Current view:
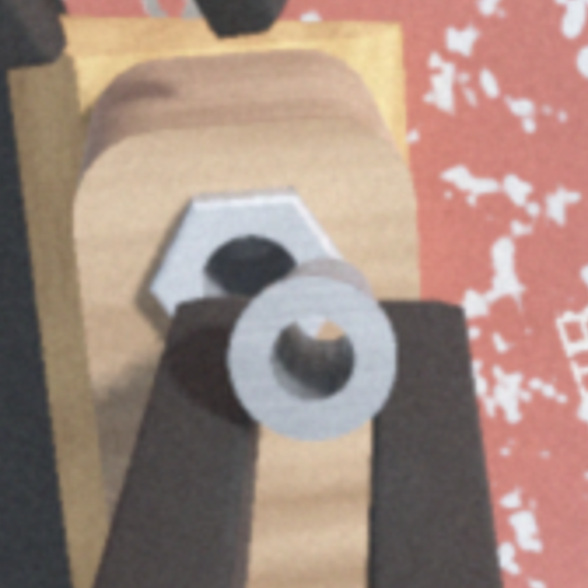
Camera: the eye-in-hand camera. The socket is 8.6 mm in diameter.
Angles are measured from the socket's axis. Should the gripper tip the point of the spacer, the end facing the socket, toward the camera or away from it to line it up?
Toward the camera

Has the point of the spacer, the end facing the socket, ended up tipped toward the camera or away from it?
Away from it

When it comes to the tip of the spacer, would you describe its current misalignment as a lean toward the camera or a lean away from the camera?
Away

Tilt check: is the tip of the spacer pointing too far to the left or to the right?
right

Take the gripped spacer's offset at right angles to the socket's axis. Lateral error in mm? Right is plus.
5.7 mm

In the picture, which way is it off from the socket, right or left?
right
